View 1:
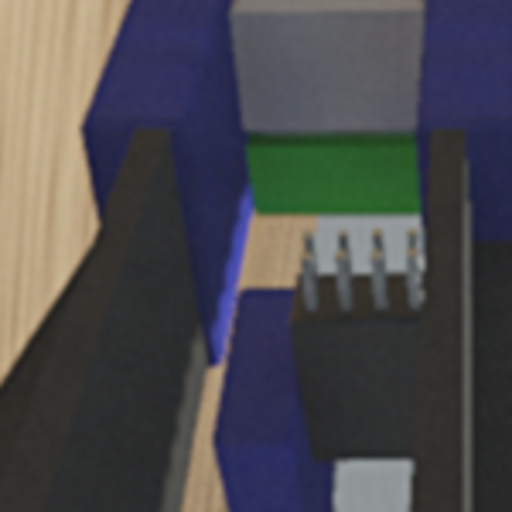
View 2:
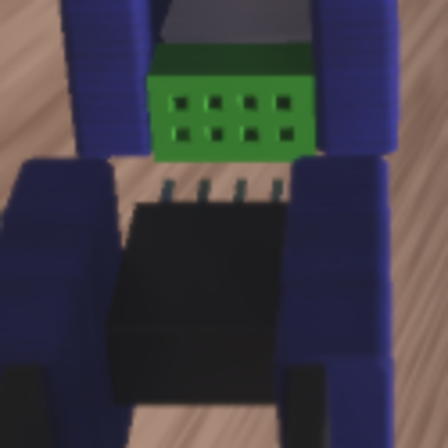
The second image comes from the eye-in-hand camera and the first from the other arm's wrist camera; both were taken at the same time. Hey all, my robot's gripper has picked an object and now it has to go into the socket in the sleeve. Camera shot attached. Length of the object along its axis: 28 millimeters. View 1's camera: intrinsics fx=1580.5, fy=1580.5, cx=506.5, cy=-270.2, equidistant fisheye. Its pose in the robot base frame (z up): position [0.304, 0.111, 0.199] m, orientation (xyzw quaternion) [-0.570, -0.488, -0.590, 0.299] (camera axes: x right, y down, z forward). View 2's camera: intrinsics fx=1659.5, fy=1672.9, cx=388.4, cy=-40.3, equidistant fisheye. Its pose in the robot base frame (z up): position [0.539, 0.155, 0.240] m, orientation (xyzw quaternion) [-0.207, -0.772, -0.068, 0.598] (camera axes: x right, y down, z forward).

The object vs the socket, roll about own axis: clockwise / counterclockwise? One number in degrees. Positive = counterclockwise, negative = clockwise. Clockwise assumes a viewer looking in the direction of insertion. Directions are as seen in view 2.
0.0

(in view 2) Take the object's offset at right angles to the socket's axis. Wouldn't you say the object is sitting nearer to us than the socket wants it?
No

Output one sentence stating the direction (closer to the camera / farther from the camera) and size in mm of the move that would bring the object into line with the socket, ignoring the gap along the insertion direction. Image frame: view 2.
Move it 3.4 mm closer to the camera.

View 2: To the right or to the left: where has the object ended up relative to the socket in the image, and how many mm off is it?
To the right, 0.9 mm

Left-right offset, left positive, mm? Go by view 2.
-0.9 mm

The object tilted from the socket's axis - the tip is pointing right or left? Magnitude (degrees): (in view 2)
Left, 1.3°

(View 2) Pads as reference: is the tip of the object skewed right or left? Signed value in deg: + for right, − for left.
0.0
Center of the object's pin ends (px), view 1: [359, 243]
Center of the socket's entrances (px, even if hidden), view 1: [348, 185]
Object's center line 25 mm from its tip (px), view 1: [380, 417]
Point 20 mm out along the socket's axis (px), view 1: [363, 340]
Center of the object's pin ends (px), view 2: [224, 199]
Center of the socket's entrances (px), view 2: [231, 119]
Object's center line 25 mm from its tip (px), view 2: [202, 348]
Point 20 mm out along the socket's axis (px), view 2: [210, 220]
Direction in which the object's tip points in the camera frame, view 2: [-0.01, -0.37, 0.93]
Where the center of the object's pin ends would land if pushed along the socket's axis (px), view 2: [234, 150]
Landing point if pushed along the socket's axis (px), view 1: [351, 163]

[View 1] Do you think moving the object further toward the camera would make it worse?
No

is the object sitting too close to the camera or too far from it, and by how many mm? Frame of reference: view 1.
too far from the camera, 3.5 mm
